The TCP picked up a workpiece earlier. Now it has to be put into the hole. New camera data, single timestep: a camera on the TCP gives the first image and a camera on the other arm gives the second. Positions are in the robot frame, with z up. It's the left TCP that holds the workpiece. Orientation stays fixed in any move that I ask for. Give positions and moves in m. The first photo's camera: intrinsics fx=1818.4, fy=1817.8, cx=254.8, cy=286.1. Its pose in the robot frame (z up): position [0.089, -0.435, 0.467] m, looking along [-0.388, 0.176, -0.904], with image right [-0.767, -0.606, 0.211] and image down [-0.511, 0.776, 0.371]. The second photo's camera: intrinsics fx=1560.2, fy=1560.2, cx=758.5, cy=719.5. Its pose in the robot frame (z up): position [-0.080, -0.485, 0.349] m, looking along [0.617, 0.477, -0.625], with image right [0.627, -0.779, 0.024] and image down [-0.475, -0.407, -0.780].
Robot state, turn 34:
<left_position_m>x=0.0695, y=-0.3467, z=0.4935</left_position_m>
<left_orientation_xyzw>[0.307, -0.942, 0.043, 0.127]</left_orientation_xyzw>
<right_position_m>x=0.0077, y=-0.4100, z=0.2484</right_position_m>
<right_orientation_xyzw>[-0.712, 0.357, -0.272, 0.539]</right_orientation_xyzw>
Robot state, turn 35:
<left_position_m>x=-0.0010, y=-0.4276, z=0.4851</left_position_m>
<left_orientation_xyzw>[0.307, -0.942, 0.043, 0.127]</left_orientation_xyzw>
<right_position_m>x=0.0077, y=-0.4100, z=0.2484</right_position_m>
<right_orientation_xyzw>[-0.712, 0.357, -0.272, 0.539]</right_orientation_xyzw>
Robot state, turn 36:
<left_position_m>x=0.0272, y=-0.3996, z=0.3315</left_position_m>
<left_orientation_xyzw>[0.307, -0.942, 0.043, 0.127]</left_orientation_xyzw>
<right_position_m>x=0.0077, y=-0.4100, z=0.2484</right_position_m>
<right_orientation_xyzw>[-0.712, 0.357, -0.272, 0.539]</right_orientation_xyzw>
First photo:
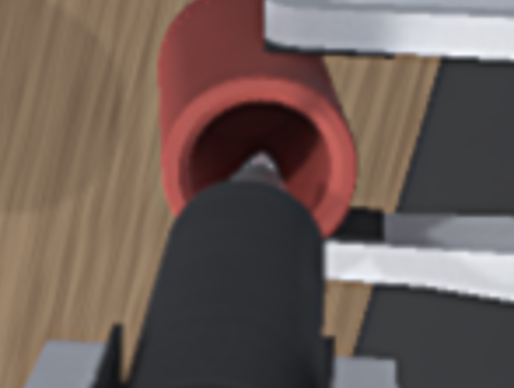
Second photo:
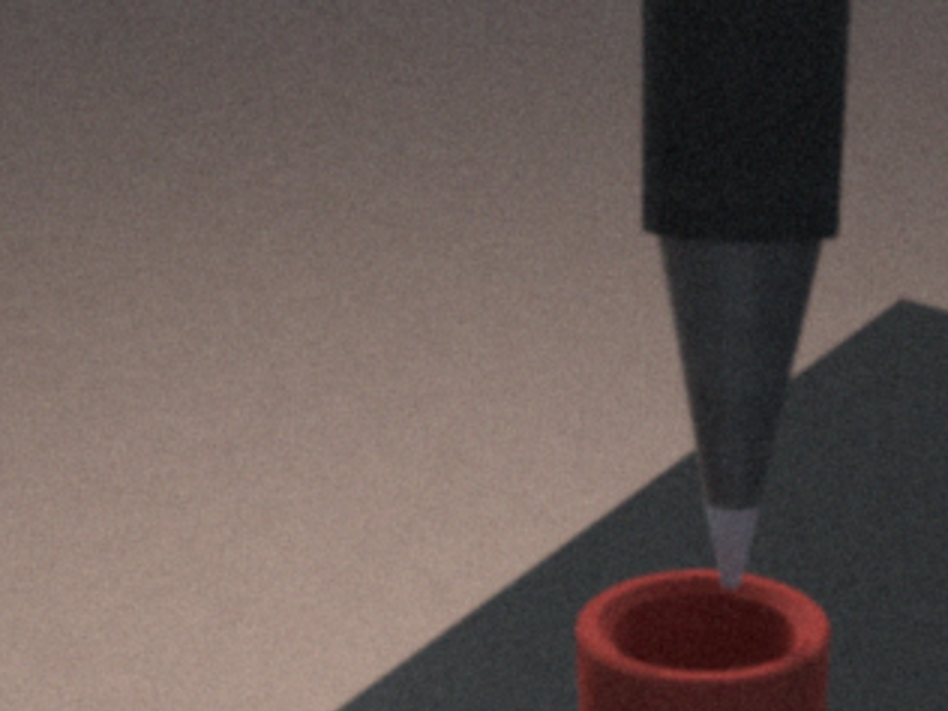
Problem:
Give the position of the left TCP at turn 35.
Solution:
x=-0.0010, y=-0.4276, z=0.4851
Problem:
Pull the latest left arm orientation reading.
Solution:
[0.307, -0.942, 0.043, 0.127]
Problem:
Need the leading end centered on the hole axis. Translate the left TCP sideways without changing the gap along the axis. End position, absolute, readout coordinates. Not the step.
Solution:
x=0.0256, y=-0.3978, z=0.3315
